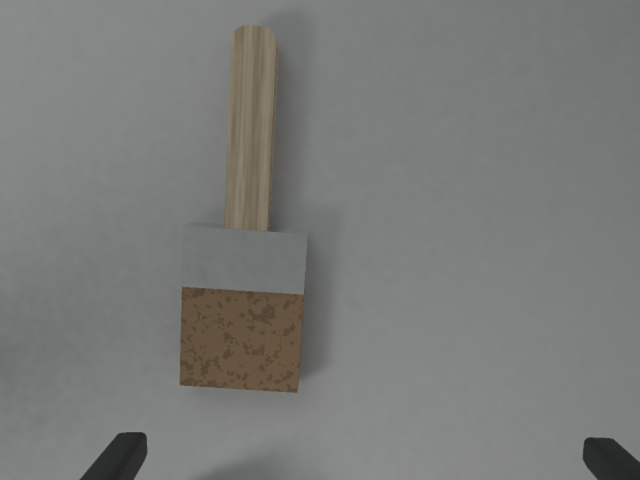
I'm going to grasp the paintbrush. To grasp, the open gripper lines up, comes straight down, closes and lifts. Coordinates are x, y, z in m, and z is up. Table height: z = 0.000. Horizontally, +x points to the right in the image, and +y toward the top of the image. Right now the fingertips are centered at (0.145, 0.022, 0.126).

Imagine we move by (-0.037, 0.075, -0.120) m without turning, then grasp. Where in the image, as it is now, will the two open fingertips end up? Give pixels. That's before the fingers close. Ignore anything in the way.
(142, 120) and (369, 122)

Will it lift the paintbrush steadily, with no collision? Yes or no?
Yes
